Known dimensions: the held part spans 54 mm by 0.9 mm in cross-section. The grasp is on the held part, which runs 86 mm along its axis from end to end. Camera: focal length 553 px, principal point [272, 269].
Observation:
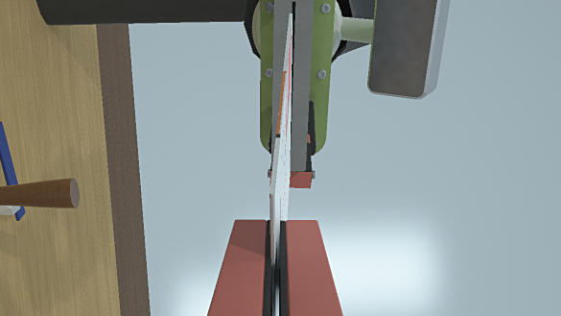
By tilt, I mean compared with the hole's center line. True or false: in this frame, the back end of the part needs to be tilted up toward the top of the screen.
True

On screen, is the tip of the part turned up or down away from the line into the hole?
up
